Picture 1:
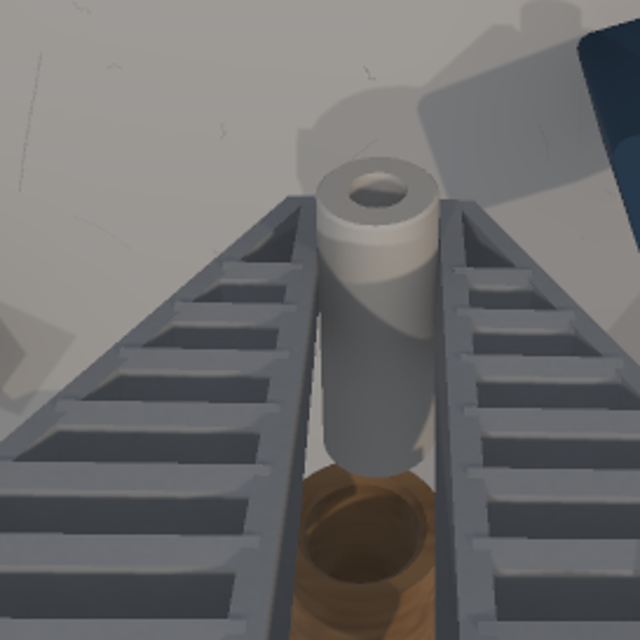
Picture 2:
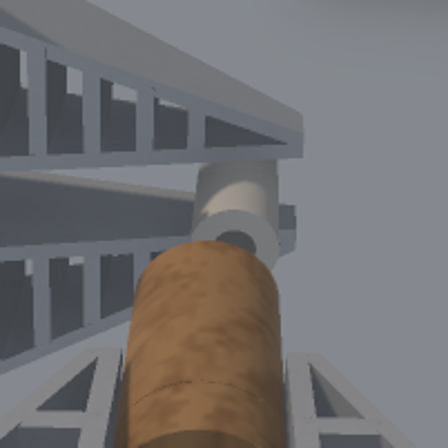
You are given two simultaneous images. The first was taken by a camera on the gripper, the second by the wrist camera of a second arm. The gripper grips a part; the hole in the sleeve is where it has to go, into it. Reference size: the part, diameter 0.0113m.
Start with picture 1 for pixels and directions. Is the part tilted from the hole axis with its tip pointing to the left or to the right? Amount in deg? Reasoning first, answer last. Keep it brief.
Tip at x=379, y=433
20 mm back along its center line: x=378, y=273
If it were straight, that would be at x=386, y=277
The difference has a component of 8.8 px to the left
At about 10.61 px/mm, that's 8.8 / 10.61 = 0.8 mm
Its back end leans asin(0.8 / 20) = 2° that way, so its tip points to the right
Final answer: 2° right
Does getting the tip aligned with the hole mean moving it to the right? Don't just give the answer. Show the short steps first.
Tip at x=379, y=433, hole at x=362, y=526
Gap along the axis ≈ 9.7 mm
Pushed straight in, it lands at x=376, y=501
Its miss has a component of 13.0 px to the right
Scale that way ≈ 9.72 px/mm
Offset = 13.0 / 9.72 = 1.3 mm
Final answer: No
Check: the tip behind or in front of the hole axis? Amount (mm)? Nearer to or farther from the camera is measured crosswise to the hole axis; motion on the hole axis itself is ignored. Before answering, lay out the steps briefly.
Picture 1: tip at x=379, y=433, hole at x=362, y=526
Picture 2: tip at x=234, y=249, hole at x=206, y=302
Let g be the gap along the axis, d the offset away from picture 1's camera, and s the offset to the right in picture 1
s ≈ 1.3 mm
In picture 1 it looks 8.6 mm out along the axis: 0.64 g + 0.77 d - 0.01 s = 8.6
In picture 2 it looks 3.1 mm across the axis (right is positive): 1.0 d = 3.1
Solving: g = 9.7 mm, d = 3.1 mm
Final answer: 3.1 mm behind
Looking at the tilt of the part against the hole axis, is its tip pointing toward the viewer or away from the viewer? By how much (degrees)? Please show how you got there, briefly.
Tip at x=379, y=433
20 mm back along its center line: x=378, y=273
If it were straight, that would be at x=386, y=277
The difference has a component of 3.2 px away from the viewer
At about 7.11 px/mm, that's 3.2 / 7.11 = 0.5 mm
Its back end leans asin(0.5 / 20) = 1° that way, so its tip points toward the viewer
Final answer: 1° toward
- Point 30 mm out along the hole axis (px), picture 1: x=371, y=297
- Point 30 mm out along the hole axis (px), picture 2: x=212, y=178
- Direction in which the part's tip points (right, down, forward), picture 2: [0.03, 0.38, -0.92]
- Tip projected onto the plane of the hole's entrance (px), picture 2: x=233, y=294
